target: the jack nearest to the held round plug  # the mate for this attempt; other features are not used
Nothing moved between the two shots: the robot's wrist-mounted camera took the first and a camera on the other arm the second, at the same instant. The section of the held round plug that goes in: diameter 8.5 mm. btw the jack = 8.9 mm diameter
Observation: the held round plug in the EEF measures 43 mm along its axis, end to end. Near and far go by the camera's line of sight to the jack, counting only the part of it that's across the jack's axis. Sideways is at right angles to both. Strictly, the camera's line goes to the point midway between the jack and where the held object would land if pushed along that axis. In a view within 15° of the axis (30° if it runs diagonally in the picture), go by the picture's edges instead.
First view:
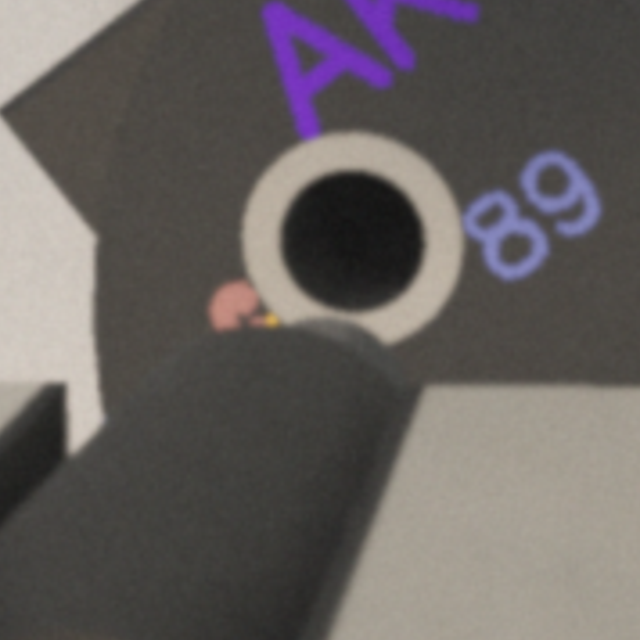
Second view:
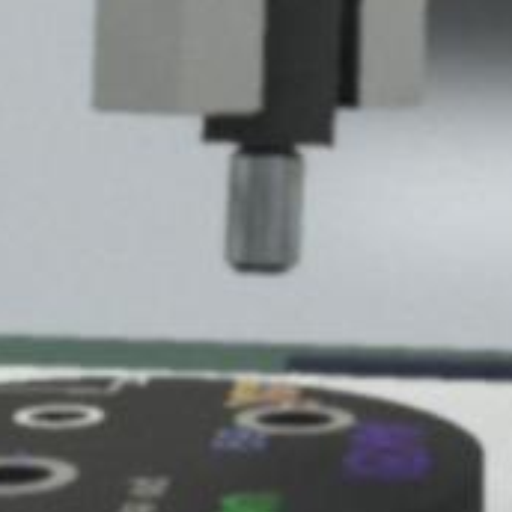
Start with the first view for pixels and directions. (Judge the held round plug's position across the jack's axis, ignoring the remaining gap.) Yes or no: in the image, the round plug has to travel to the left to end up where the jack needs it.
Yes
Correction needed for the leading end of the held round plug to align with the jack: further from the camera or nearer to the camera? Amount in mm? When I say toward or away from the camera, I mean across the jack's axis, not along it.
3 mm nearer
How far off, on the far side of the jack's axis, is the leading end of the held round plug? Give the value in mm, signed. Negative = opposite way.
3
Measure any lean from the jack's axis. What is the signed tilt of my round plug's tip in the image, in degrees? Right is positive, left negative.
2.2°
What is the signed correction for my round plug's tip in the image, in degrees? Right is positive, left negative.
-2.2°
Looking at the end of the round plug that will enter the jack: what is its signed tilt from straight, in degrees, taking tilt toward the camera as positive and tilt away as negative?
2.9°
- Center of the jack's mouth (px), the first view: (352, 241)
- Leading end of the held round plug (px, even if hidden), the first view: (332, 386)
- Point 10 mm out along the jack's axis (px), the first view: (327, 280)
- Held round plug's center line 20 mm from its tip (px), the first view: (240, 521)
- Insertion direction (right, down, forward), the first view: [0.03, -0.16, 0.99]
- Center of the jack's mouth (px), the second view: (294, 419)
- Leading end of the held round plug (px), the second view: (261, 272)
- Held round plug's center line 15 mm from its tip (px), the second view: (268, 136)
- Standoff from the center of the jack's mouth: 15 mm
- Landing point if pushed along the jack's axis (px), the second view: (257, 415)
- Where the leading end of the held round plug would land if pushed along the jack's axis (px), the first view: (370, 314)
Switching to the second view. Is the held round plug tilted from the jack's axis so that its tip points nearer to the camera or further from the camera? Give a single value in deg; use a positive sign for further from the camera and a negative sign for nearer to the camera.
-3.5
